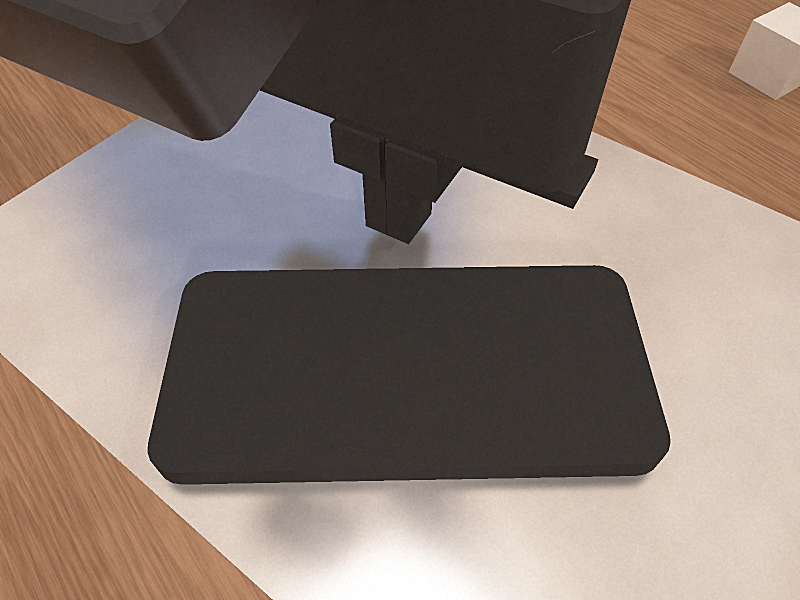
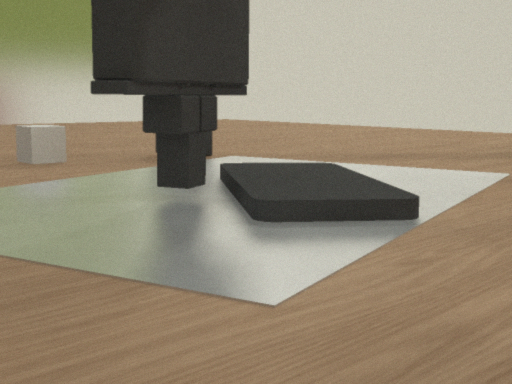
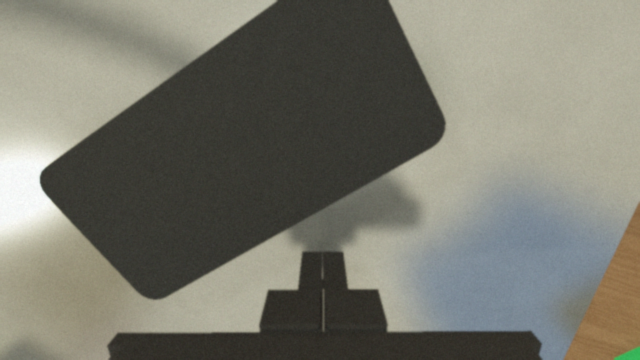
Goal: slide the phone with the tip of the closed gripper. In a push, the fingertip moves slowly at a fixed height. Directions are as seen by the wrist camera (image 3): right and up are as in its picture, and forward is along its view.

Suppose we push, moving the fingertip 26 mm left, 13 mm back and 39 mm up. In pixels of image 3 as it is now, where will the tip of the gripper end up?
(263, 187)

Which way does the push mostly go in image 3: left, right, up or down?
up

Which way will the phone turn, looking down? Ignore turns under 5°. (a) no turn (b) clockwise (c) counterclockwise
a

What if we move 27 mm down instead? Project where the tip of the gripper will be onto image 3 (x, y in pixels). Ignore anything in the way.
(322, 324)
